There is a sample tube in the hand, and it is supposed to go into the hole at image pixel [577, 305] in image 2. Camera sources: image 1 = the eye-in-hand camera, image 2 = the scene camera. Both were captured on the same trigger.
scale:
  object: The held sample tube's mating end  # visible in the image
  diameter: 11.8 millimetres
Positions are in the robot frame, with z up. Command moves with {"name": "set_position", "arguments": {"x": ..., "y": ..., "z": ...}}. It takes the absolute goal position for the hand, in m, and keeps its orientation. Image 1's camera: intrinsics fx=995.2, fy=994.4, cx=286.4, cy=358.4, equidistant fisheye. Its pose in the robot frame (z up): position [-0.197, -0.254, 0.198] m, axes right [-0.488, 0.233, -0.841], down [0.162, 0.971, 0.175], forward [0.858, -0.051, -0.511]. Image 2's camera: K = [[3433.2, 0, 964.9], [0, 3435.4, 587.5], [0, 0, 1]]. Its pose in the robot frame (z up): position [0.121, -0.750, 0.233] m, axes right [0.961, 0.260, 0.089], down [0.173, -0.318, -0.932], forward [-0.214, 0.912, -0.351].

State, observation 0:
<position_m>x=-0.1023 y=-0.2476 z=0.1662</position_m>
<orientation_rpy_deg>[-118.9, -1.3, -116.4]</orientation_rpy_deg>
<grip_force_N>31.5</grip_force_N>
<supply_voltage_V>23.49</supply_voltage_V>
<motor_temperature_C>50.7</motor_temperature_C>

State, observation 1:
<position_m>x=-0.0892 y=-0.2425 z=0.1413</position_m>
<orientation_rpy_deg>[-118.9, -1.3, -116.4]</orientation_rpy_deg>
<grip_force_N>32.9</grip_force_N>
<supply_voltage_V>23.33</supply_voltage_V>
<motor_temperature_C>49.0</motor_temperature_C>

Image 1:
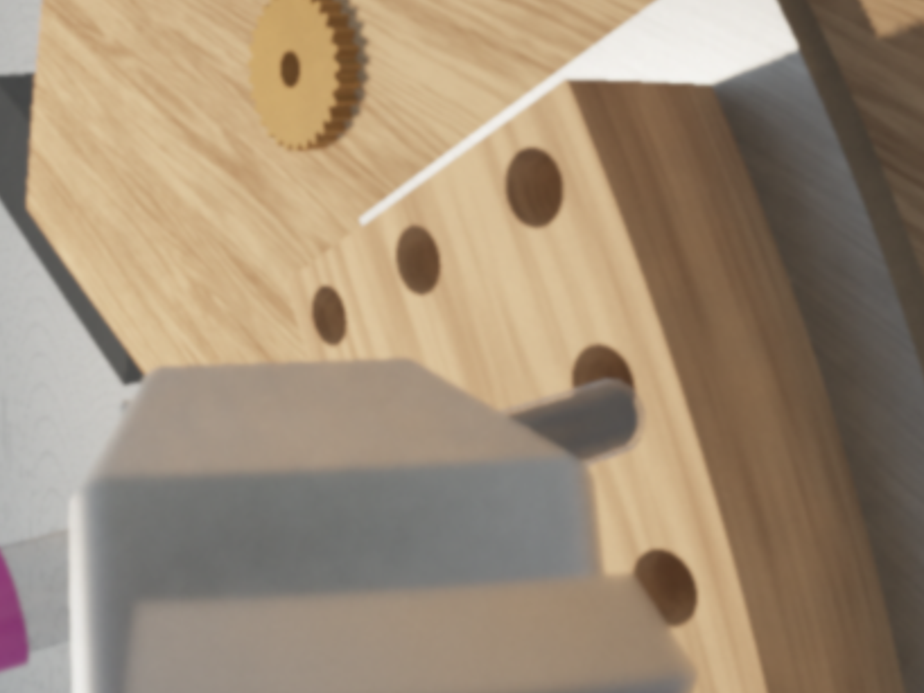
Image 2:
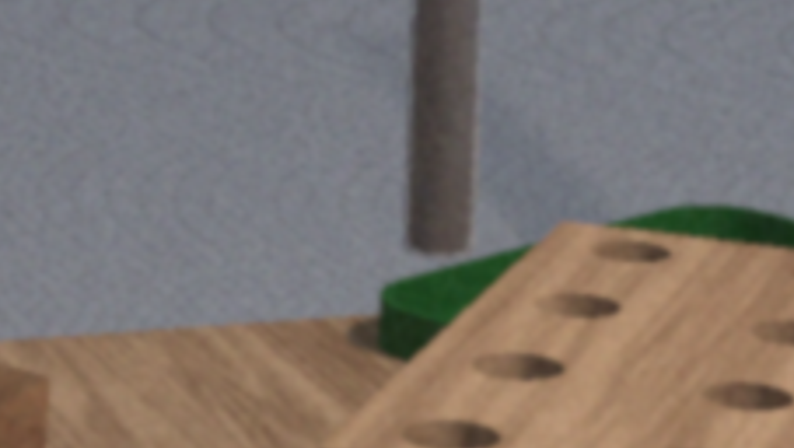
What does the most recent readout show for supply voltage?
23.33 V

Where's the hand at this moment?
x=-0.0892 y=-0.2425 z=0.1413

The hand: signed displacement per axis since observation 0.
x=0.0131 y=0.0051 z=-0.0249
